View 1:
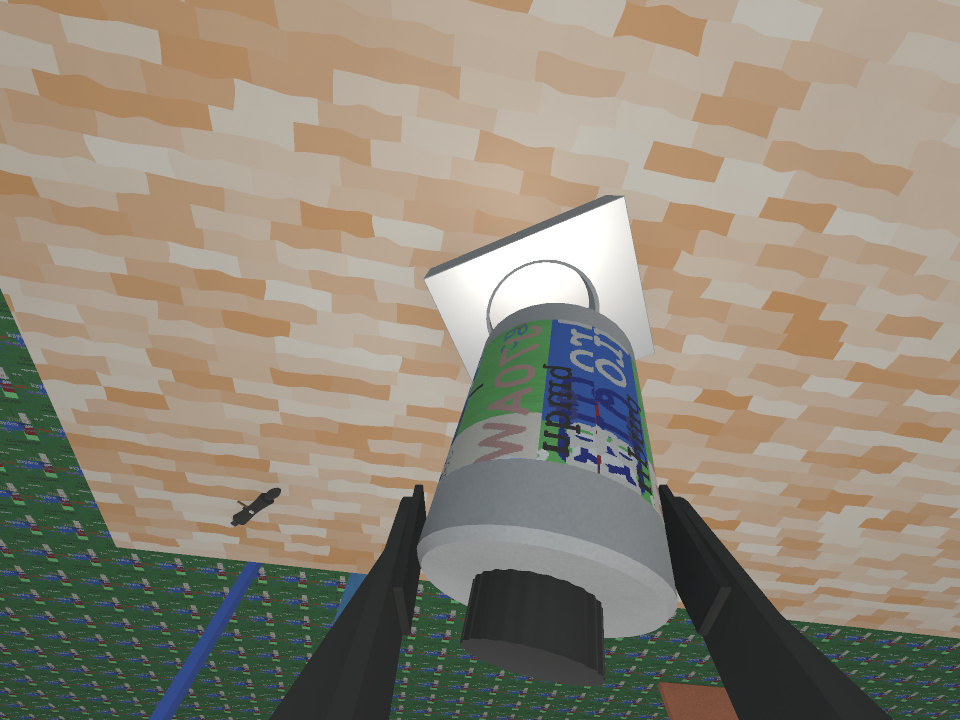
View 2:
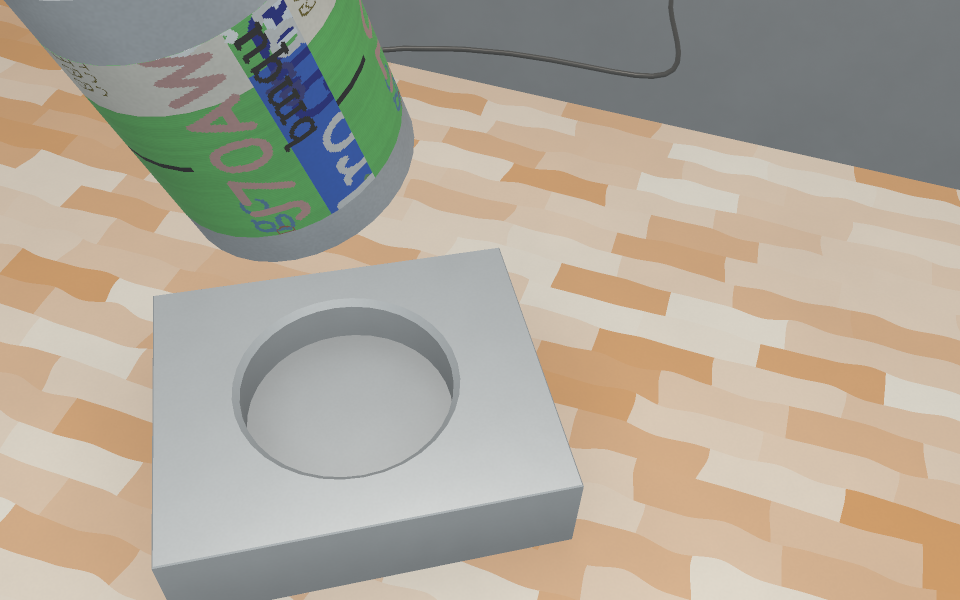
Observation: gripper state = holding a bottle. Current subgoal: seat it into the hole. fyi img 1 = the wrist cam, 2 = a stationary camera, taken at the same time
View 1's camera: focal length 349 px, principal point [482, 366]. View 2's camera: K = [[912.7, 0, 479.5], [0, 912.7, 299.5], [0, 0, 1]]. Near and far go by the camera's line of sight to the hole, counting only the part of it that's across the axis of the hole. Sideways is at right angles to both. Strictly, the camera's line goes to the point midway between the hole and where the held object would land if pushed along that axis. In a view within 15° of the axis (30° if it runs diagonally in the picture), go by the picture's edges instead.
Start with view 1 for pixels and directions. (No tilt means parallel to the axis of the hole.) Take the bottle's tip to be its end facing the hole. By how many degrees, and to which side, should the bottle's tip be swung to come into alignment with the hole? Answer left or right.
17 degrees, left
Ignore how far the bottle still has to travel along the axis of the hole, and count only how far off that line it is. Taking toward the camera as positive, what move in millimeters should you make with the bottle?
-9.3 mm
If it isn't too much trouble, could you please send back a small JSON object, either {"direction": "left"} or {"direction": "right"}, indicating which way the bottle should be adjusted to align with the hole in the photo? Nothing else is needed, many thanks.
{"direction": "right"}
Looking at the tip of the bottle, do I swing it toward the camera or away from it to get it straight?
Away
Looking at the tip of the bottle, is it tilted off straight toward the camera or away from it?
Toward
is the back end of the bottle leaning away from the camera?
yes
